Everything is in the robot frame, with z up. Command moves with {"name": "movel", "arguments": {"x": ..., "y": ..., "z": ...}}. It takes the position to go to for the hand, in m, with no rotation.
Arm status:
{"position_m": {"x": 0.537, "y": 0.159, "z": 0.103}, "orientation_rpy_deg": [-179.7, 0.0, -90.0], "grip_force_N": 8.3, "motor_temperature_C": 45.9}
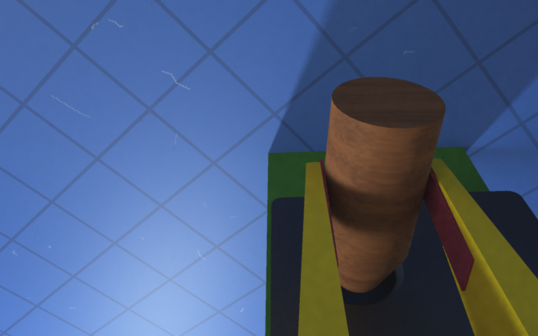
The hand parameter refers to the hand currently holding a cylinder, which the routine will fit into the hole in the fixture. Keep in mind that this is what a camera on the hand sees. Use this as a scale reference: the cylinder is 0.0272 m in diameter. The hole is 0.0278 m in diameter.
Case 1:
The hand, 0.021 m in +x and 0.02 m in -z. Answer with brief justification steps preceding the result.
Now at {"x": 0.537, "y": 0.159, "z": 0.103}
Move by {"x": 0.021, "y": 0.000, "z": -0.020}
x: 0.537 + 0.021 = 0.558
y: 0.159 + 0.000 = 0.159
z: 0.103 - 0.020 = 0.083
So: {"name": "movel", "arguments": {"x": 0.558, "y": 0.159, "z": 0.083}}
